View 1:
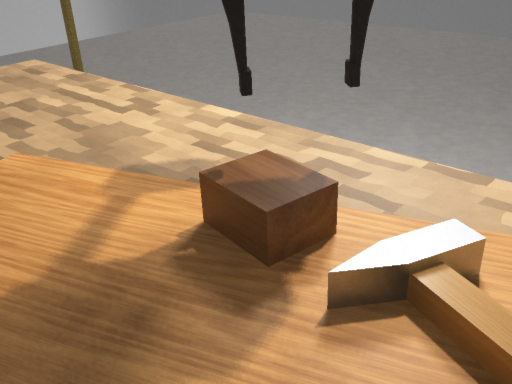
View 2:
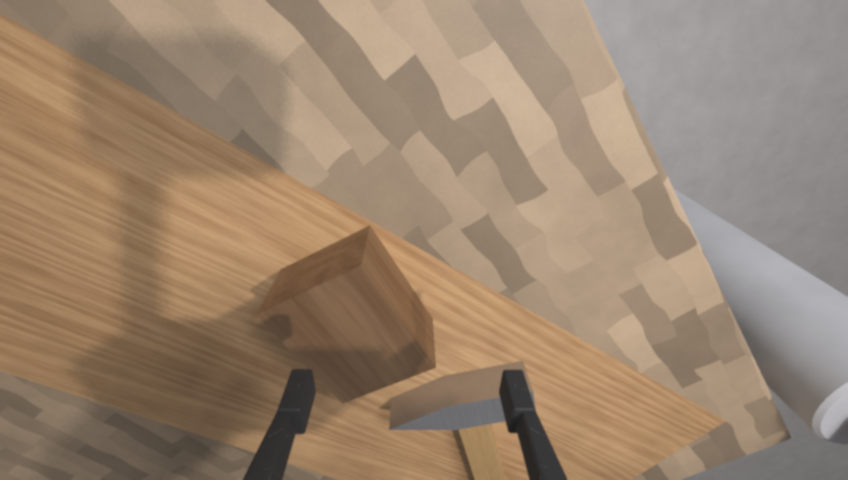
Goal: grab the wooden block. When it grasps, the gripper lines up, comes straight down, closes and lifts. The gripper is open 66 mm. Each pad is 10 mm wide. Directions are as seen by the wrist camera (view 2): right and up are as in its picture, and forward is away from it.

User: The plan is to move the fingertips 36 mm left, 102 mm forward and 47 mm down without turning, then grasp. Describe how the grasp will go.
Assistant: The fingers miss it, and close on air.

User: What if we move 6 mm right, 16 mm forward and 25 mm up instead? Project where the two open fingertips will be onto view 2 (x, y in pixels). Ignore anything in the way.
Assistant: (340, 301) and (506, 303)

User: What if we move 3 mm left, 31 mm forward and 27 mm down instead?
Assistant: (327, 417) and (479, 416)

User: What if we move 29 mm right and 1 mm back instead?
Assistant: (397, 382) and (583, 382)

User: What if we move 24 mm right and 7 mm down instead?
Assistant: (381, 401) and (565, 401)

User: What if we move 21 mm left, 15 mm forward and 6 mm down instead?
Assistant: (271, 380) and (438, 380)

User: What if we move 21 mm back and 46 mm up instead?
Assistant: (293, 254) and (514, 256)

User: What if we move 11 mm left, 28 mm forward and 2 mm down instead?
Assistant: (307, 360) and (461, 360)
